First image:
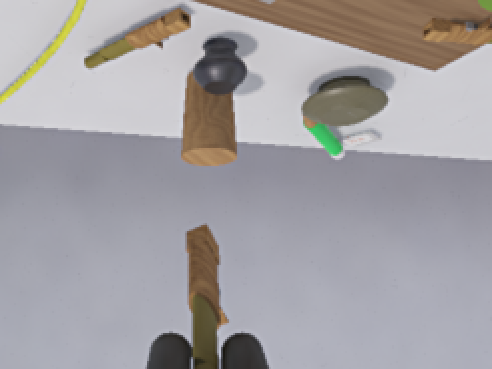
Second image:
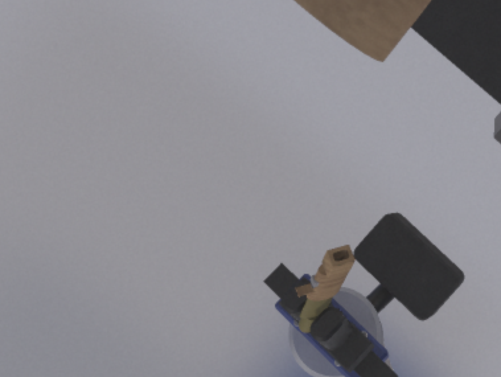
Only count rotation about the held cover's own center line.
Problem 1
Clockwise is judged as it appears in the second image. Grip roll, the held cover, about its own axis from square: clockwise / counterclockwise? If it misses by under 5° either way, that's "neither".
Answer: Clockwise
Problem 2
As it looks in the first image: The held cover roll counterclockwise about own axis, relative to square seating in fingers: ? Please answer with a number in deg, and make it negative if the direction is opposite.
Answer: 26
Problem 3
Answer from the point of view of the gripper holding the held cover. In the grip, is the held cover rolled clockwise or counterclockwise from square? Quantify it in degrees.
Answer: Counterclockwise, 26°
